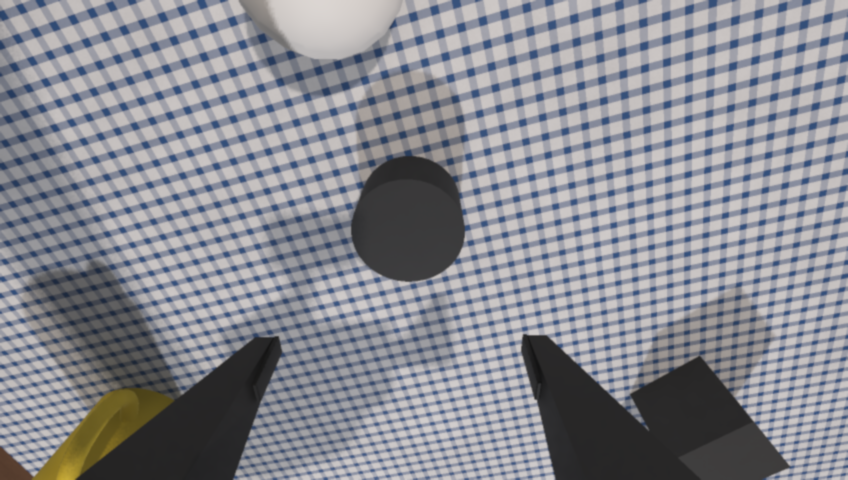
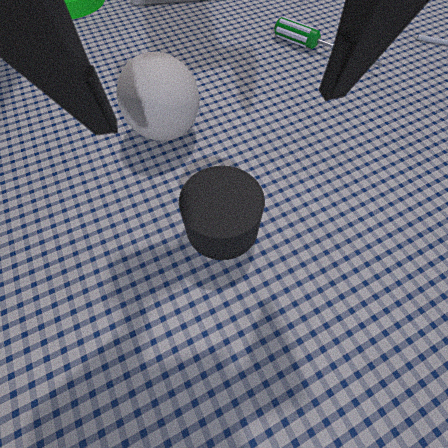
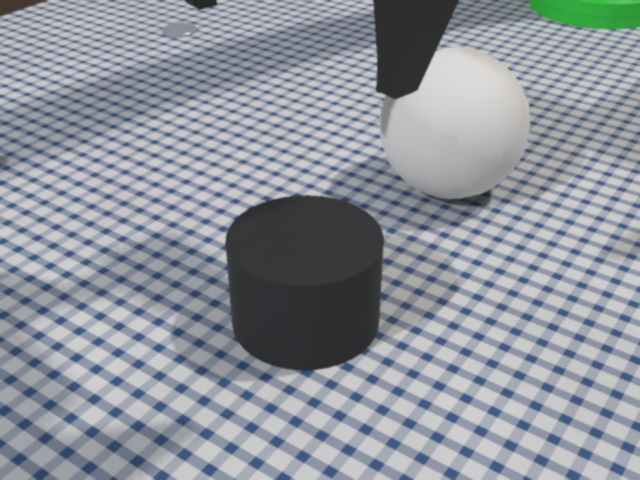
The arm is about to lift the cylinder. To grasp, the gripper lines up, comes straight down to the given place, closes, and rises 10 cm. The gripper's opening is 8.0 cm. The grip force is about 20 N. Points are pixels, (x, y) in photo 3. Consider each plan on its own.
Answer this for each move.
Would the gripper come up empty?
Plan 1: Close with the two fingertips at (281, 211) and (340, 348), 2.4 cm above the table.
No
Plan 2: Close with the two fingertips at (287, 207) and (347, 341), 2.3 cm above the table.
No
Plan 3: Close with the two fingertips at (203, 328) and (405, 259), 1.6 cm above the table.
No
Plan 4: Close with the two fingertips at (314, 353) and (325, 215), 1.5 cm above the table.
No
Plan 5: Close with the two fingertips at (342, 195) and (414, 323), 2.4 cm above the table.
Yes
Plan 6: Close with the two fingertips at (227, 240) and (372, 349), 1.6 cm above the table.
No
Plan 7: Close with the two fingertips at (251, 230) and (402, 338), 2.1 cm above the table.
No
